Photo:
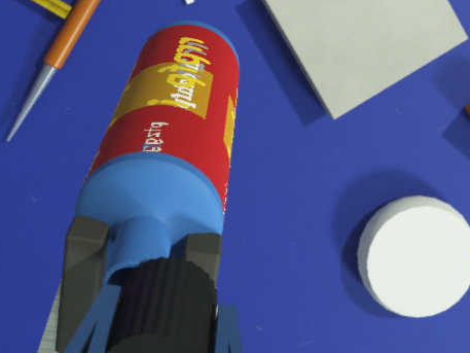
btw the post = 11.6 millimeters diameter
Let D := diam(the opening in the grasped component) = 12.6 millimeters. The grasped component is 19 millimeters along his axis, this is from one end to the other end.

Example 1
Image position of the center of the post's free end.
(131, 287)
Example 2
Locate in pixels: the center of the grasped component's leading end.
(170, 295)
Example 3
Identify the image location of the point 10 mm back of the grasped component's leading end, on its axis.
(162, 334)
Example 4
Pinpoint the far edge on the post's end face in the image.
(127, 309)
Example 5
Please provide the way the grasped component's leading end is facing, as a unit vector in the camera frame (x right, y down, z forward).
[0.01, -0.38, 0.93]
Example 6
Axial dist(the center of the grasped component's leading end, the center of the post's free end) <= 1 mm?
yes
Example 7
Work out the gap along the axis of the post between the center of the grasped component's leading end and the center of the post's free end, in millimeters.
0.2 mm
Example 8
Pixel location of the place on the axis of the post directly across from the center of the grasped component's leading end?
(131, 287)
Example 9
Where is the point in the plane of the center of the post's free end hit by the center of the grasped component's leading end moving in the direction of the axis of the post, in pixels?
(170, 294)
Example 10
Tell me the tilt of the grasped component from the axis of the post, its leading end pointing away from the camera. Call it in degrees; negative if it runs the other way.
0.0
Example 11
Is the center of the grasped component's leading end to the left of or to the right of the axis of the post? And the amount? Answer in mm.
right, 7.5 mm
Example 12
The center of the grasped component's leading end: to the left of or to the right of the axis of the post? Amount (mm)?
right, 7.5 mm
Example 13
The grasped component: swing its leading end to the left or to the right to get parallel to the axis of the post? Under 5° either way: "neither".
neither
